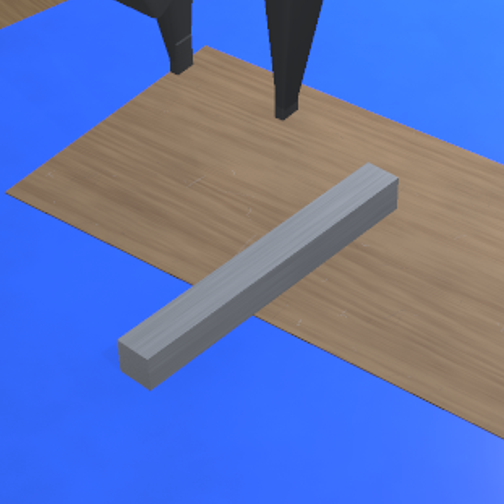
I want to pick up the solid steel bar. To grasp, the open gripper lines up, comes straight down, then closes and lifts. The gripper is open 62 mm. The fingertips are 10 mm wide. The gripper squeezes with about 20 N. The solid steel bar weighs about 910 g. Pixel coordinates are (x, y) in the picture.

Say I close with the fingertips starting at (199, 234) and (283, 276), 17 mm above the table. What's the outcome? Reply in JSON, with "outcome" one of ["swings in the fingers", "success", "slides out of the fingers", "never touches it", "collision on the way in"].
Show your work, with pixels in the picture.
Way in: clear.
The fingers overlap it by 7 mm from their tips.
Width at the pads: 24 mm
Once gripped, the pads press on it head-on.
Weight: about 910 g
Center of mass: (265, 270), 2 mm horizontally from the middle of where it's gripped
The pads can hold that.
Answer: {"outcome": "success"}
